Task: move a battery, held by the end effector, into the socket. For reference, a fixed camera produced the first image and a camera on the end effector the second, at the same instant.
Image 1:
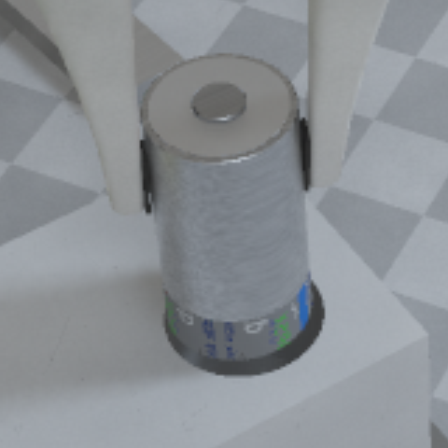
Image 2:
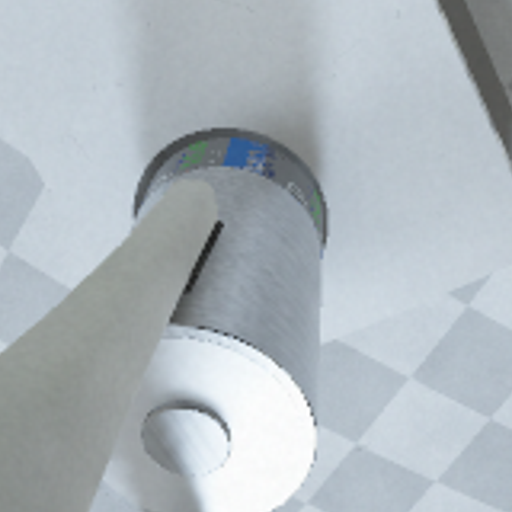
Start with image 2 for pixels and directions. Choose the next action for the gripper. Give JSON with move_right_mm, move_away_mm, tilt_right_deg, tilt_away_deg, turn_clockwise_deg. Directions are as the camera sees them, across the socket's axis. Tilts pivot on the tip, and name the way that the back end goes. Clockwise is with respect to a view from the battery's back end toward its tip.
{"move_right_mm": -0.5, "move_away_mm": 0.9, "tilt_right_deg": 0, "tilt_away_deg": 0, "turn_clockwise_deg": 0}
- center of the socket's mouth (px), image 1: [244, 314]
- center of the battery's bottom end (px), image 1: [239, 305]
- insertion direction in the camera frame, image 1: [-0.01, 0.71, 0.71]
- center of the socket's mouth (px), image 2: [229, 220]
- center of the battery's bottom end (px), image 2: [233, 221]
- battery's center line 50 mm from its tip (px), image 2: [187, 435]
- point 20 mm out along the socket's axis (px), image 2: [214, 288]
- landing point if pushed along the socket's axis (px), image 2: [234, 216]
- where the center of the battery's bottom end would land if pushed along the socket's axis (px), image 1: [239, 312]
